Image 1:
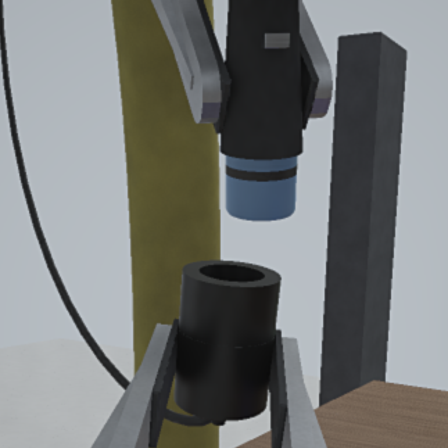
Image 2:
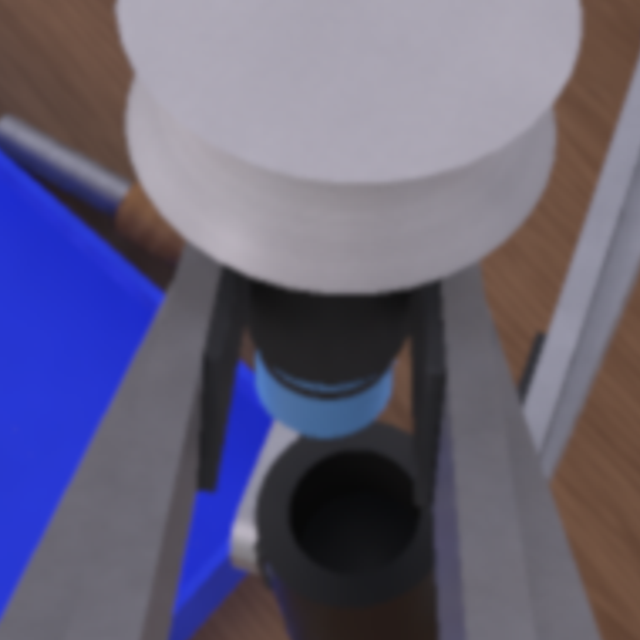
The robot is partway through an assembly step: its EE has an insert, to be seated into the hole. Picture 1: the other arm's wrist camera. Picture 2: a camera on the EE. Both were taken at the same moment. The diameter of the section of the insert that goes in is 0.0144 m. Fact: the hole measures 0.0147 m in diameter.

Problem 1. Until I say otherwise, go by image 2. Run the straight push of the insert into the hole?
Not yet. Swing the insert's back end 8° left and 4° toward the camera, pivoting on its tip. Shift the insert 0.6 mm right and 8.5 mm toward the camera. Then guide it straight in.
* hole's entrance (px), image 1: (232,272)
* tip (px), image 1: (260,211)
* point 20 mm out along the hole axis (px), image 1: (240,182)
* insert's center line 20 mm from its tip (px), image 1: (261,110)
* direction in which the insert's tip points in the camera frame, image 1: [-0.01, 0.89, 0.45]
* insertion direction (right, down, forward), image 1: [-0.09, 0.94, 0.33]
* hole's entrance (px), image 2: (354,510)
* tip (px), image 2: (324,380)
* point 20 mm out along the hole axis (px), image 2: (339,434)
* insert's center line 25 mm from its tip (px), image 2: (334,241)
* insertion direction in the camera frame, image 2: [0.04, 0.55, 0.84]
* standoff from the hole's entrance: 15.4 mm
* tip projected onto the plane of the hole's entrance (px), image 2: (335,441)
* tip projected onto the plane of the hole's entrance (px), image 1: (253,283)
